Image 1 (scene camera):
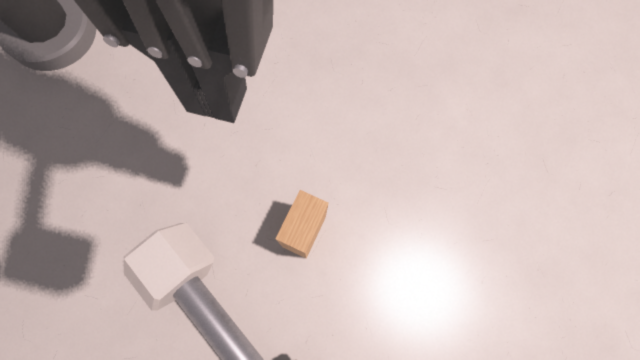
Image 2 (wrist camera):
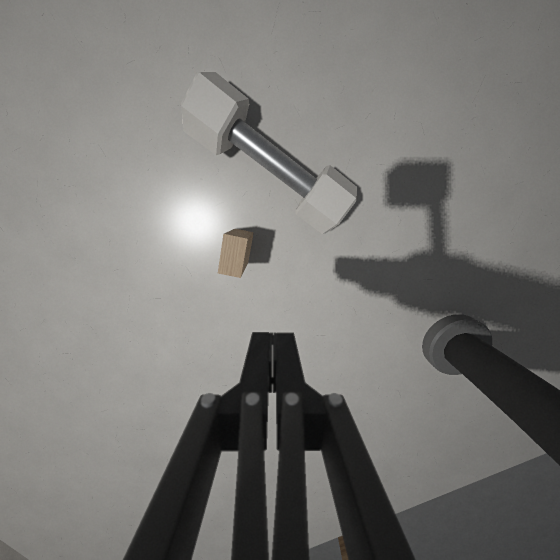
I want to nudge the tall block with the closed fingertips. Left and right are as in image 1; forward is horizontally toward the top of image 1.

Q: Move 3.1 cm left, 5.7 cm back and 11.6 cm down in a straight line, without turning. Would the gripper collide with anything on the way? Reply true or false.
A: false
